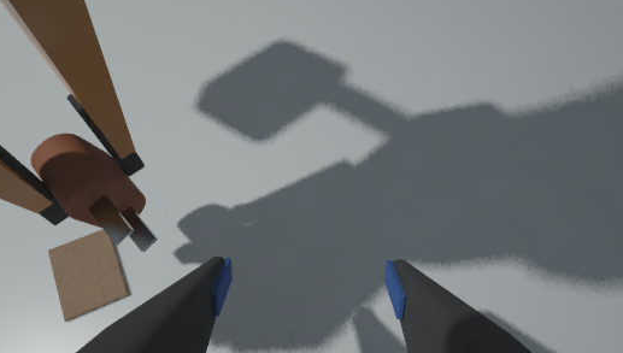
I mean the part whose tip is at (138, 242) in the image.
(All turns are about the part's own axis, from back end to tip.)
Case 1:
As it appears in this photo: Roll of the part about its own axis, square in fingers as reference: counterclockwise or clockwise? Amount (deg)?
Counterclockwise, 16 degrees
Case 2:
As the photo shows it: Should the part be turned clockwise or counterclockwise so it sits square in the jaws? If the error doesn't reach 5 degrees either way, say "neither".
Clockwise
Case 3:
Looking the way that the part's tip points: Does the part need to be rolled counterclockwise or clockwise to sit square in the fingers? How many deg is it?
Counterclockwise, 16 degrees
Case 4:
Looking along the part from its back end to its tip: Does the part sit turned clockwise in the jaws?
Yes
